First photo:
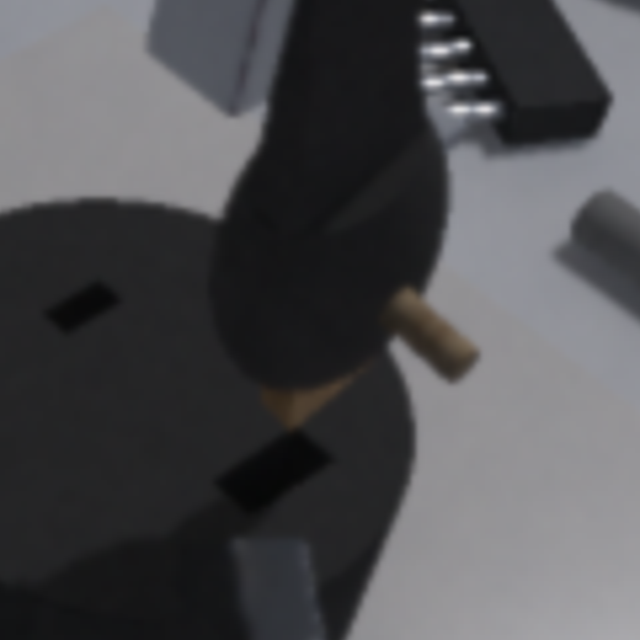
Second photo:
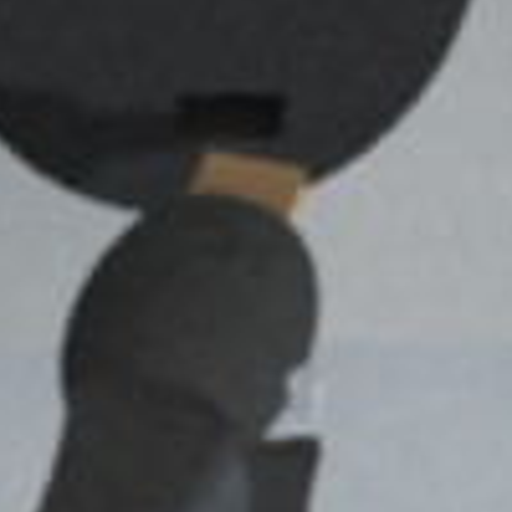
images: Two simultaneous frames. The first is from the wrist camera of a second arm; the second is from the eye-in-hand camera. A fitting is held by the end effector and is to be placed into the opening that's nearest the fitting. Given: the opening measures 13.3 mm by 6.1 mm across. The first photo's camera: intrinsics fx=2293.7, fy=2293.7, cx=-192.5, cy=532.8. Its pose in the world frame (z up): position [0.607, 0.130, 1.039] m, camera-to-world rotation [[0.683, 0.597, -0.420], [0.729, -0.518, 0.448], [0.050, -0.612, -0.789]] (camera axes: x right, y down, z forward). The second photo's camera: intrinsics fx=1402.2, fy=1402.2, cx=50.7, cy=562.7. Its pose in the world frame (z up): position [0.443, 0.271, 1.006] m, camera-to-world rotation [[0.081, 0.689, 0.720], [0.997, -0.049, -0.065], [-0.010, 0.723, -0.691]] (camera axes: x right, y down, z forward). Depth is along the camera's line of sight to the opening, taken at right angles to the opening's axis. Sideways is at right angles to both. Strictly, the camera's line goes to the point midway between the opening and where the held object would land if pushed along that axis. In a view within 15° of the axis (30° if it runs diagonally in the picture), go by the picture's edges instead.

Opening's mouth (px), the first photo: [273, 470]
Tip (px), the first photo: [316, 384]
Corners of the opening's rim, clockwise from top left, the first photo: [211, 481], [294, 425], [335, 459], [252, 516]
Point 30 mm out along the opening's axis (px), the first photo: [336, 280]
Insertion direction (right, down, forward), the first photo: [-0.05, 0.61, 0.79]
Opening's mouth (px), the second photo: [228, 117]
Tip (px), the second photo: [256, 175]
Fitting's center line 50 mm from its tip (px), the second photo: [133, 465]
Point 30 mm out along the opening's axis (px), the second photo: [250, 255]
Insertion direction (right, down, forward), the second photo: [0.01, -0.72, 0.69]
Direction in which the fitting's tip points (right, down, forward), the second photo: [0.32, -0.73, 0.61]
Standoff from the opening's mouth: 13.1 mm
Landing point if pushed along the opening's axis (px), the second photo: [246, 119]
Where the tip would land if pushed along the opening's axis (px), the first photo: [289, 462]
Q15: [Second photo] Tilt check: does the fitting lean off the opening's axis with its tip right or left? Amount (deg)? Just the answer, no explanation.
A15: Right, 19 deg
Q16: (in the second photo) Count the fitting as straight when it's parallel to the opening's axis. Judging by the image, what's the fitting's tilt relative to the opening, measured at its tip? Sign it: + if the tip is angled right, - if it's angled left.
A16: 19°
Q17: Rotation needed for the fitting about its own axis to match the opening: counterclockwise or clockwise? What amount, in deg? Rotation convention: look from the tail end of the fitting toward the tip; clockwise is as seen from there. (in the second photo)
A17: Counterclockwise, 1 deg
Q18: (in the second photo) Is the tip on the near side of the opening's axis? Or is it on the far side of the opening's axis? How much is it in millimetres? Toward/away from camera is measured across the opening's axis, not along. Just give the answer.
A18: Far side, 0.8 mm
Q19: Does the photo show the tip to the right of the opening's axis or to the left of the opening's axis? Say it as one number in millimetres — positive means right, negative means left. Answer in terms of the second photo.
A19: 2.1
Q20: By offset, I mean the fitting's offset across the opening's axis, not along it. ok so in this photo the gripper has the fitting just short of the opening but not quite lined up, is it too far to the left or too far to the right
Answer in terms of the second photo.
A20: too far to the right
